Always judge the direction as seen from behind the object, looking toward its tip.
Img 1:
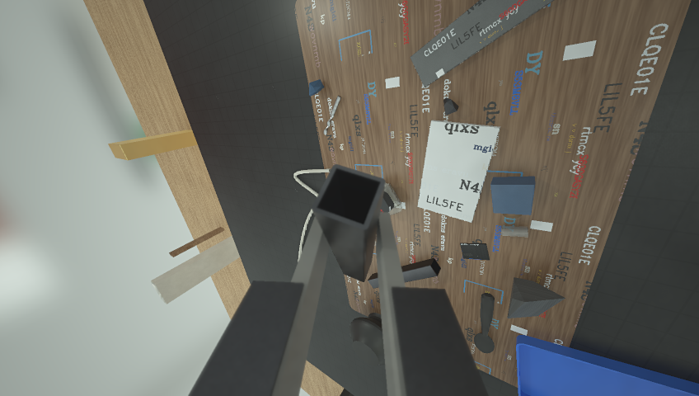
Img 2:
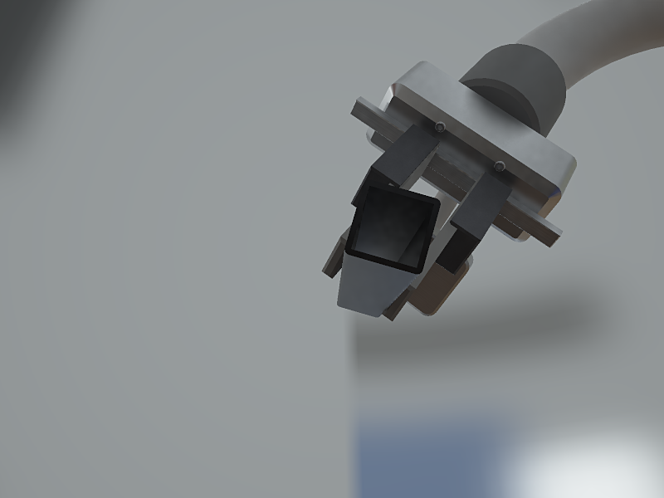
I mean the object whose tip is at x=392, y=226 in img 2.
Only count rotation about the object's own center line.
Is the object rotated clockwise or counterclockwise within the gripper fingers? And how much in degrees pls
19° clockwise
